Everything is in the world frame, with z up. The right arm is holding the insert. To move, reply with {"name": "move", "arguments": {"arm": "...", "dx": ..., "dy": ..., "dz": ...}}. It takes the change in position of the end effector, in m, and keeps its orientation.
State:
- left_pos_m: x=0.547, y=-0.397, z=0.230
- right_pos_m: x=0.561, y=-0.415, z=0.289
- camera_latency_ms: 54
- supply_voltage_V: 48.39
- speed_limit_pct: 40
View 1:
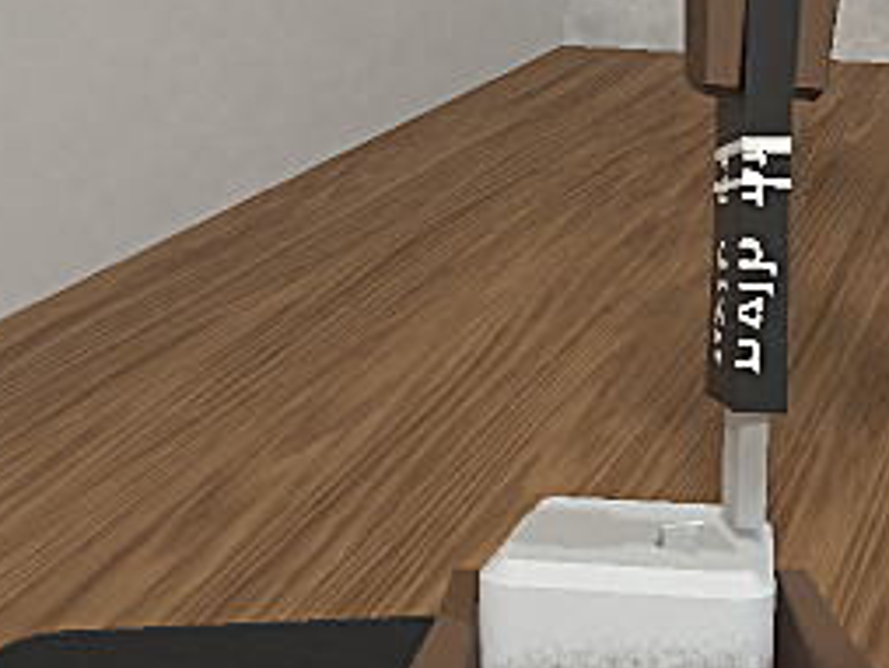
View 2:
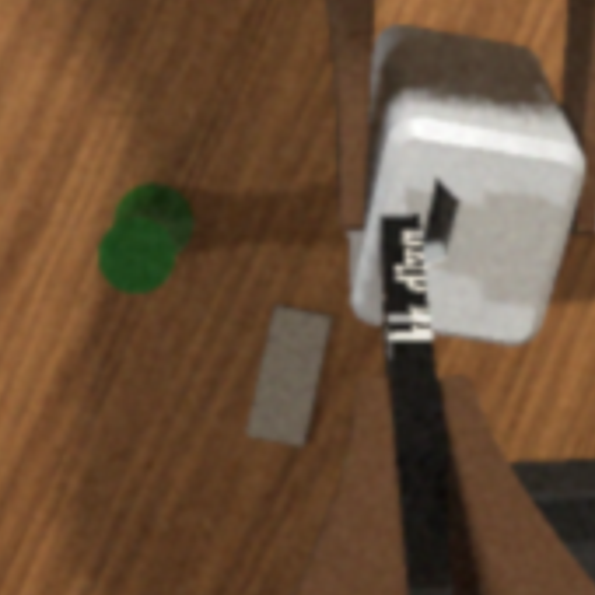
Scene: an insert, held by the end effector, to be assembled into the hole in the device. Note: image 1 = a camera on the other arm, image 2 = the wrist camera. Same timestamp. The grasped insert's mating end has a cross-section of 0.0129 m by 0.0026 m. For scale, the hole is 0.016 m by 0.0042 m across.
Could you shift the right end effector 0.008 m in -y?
{"name": "move", "arguments": {"arm": "right", "dx": 0.000, "dy": -0.008, "dz": 0.000}}
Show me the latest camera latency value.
54 ms
